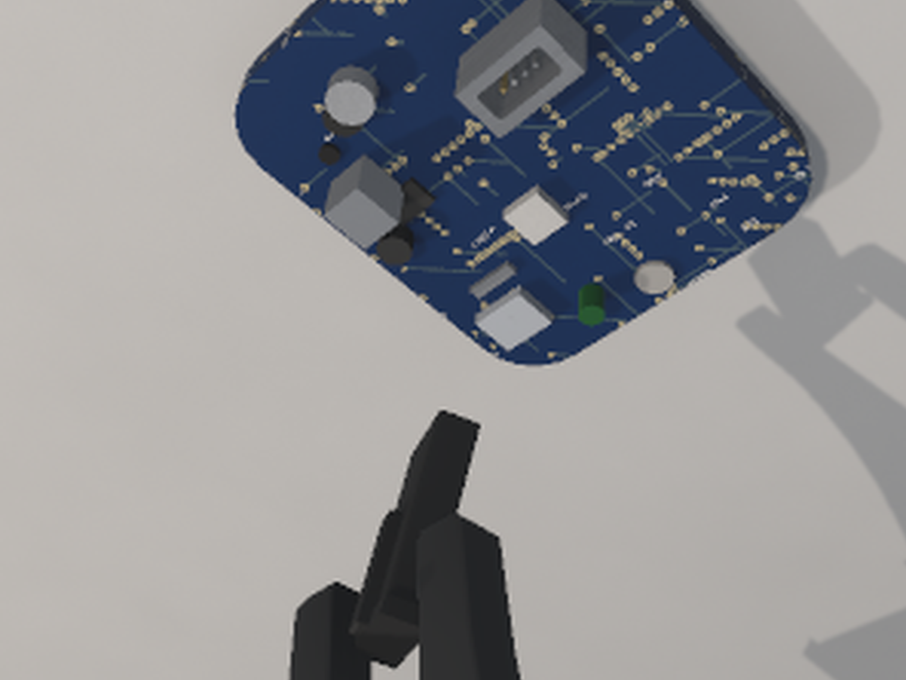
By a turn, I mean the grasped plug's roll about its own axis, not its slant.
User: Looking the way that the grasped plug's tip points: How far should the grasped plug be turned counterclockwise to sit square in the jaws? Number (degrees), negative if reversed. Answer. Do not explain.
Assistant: -26

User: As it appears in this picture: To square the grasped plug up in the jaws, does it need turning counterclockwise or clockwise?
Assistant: Clockwise

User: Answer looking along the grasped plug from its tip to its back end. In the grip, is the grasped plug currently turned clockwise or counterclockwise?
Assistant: Clockwise

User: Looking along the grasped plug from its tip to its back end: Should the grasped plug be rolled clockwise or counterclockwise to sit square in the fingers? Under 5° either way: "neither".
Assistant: Counterclockwise
